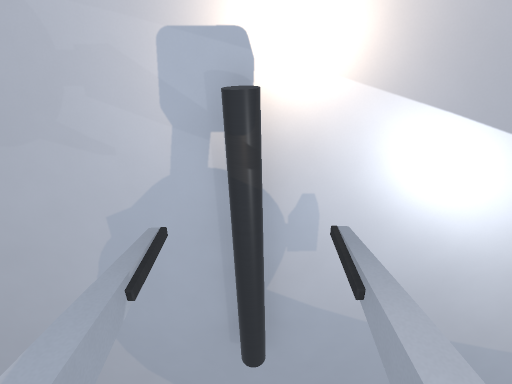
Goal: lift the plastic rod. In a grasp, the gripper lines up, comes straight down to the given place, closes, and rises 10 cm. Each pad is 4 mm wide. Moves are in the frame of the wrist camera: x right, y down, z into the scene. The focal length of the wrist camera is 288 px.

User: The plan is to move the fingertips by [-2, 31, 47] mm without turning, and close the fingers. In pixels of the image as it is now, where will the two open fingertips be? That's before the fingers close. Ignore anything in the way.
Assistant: [189, 275] and [306, 274]

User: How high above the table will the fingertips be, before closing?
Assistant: 21 mm

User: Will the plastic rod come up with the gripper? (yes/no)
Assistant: no
